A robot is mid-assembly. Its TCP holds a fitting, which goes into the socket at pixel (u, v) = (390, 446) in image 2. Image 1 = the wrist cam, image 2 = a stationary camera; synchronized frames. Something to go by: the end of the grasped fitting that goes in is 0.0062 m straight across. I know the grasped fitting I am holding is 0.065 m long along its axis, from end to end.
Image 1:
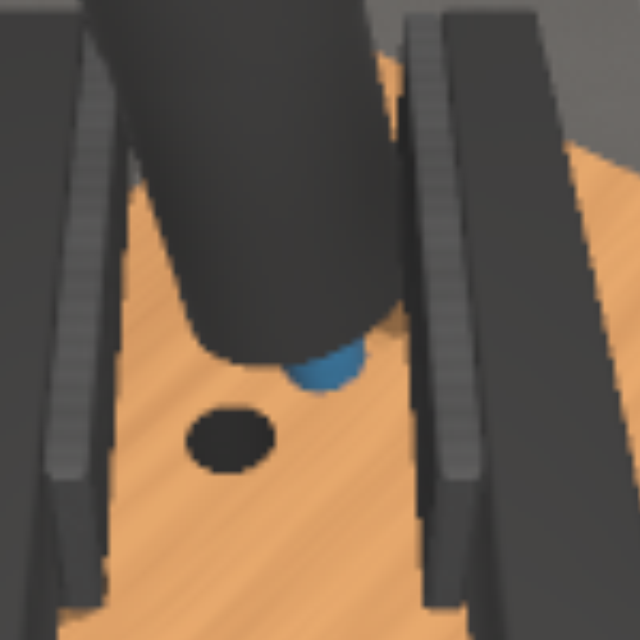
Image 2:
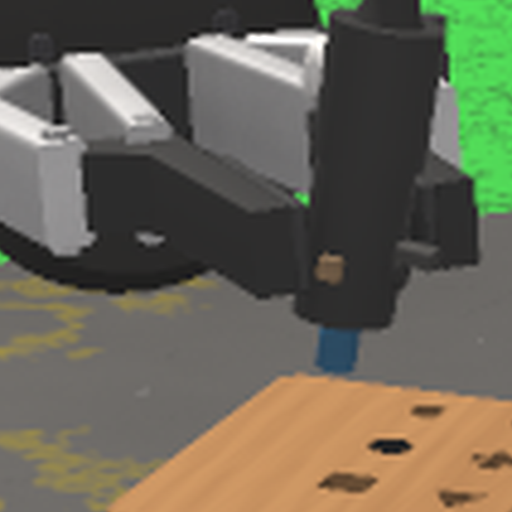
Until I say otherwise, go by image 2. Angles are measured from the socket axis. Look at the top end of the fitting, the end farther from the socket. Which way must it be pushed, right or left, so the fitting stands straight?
Left
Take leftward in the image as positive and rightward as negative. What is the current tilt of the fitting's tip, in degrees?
8°
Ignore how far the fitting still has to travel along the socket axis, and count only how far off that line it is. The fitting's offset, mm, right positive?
-9 mm
